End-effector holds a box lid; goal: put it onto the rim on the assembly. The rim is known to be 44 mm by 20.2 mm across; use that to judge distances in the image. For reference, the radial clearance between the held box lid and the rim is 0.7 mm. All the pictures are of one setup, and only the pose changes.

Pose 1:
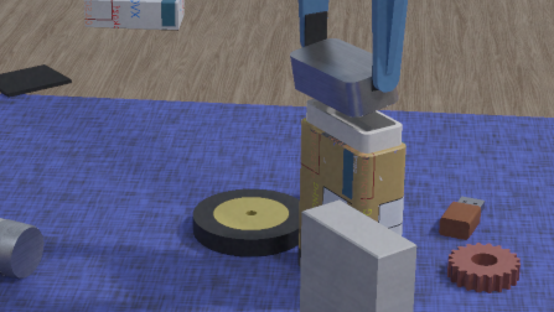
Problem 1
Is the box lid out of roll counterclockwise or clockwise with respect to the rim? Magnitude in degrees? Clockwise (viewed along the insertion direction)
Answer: Clockwise, 1°
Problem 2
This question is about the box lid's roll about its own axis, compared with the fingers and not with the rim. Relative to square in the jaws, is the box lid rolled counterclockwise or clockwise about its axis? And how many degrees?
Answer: 0°
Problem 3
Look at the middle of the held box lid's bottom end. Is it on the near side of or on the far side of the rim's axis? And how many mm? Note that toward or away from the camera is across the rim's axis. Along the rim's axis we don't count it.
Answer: Far side, 1.3 mm
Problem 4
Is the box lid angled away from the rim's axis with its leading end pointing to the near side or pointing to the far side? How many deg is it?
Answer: Far side, 3°
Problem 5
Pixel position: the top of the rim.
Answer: [353, 113]
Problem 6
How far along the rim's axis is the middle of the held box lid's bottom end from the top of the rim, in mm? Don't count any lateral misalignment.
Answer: 8.1 mm

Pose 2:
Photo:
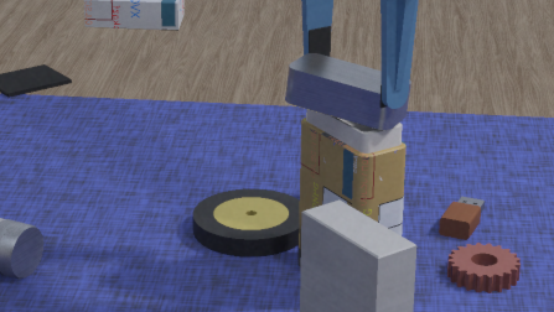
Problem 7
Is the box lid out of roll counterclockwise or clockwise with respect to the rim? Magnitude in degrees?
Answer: Counterclockwise, 30°
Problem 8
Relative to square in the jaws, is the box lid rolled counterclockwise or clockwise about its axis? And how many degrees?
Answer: Counterclockwise, 31°
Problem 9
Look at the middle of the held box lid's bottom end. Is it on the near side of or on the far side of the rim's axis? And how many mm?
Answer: Near side, 2.4 mm
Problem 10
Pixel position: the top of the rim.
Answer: [353, 113]
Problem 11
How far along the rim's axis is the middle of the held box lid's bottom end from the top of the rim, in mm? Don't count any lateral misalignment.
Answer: 3.0 mm

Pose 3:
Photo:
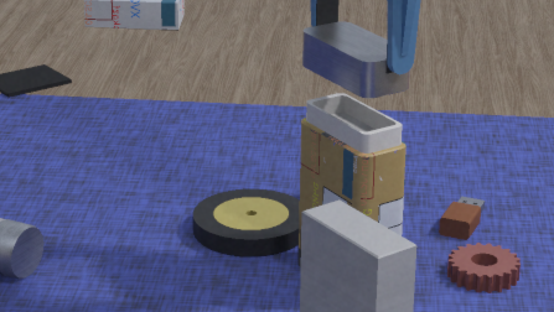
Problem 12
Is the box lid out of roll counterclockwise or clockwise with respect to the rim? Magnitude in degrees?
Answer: 0°
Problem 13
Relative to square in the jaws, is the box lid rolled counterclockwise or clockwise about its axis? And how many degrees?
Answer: 0°
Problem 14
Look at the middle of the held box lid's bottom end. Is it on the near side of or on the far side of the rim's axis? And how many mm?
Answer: 0.0 mm
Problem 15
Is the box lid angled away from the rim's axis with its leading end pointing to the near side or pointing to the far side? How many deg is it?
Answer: 0°
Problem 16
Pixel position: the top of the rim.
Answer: [353, 113]
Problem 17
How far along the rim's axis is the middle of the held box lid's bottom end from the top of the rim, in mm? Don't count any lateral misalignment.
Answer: 16.3 mm

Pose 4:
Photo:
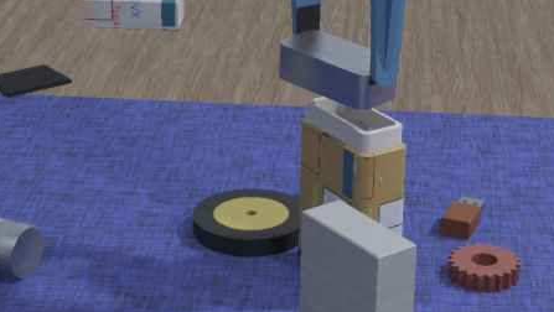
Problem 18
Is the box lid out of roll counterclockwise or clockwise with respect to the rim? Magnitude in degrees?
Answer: Counterclockwise, 14°
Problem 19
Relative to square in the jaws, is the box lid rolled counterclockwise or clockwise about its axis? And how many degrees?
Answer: Counterclockwise, 14°
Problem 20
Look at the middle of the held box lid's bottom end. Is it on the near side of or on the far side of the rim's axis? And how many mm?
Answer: Near side, 1.6 mm
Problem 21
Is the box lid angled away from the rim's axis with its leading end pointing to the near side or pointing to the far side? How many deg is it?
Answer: Far side, 3°
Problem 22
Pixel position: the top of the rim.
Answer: [353, 113]
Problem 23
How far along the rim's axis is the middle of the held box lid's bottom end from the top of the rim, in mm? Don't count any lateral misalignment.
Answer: 12.2 mm

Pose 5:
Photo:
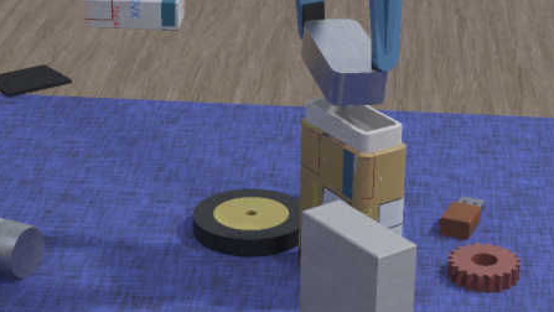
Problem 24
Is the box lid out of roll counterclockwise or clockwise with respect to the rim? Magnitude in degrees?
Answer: Clockwise, 18°
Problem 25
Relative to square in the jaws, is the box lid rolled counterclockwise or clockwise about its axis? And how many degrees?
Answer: Clockwise, 18°
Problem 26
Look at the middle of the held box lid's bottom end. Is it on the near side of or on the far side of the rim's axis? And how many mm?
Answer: Far side, 6.8 mm
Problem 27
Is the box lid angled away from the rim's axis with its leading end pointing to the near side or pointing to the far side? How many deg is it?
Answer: Far side, 7°
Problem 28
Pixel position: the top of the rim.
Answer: [353, 113]
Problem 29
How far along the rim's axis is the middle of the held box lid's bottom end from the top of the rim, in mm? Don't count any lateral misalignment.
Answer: 12.9 mm

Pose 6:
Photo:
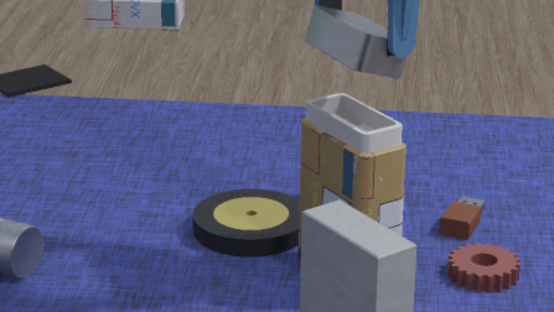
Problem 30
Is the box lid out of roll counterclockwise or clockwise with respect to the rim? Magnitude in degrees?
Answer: Clockwise, 8°
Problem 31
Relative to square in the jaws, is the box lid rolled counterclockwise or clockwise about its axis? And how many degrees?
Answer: Clockwise, 5°
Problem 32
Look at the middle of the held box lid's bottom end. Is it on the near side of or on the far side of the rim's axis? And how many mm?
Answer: Far side, 2.7 mm
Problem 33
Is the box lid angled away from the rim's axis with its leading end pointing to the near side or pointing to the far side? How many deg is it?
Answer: Near side, 10°
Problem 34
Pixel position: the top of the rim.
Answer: [353, 113]
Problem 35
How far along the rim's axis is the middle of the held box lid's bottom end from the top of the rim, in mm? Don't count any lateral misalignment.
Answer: 22.9 mm
